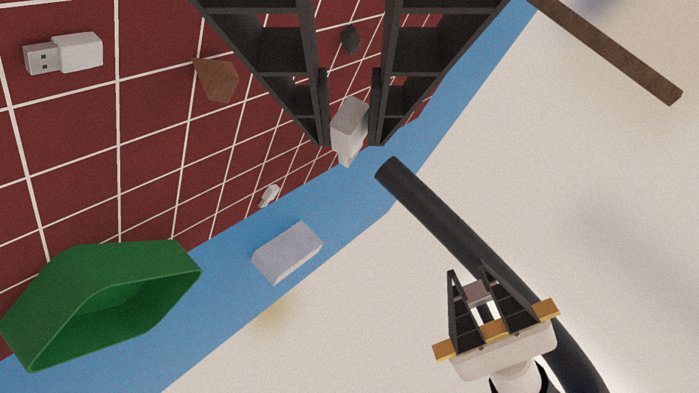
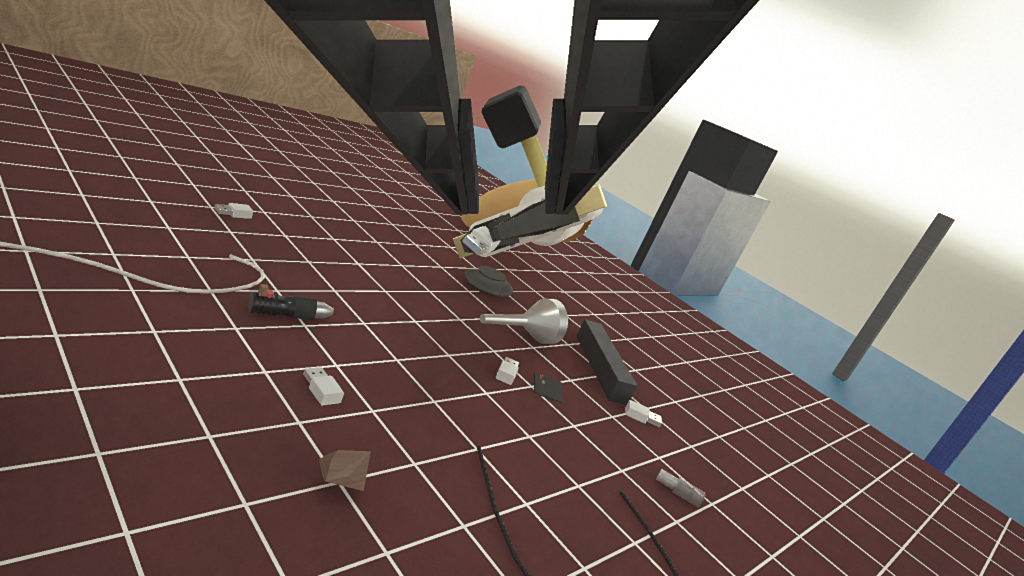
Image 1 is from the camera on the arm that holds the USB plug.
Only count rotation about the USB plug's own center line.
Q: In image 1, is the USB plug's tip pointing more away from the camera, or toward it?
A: Away

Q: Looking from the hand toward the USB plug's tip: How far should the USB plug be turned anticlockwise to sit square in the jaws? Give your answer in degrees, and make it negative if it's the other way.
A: 30
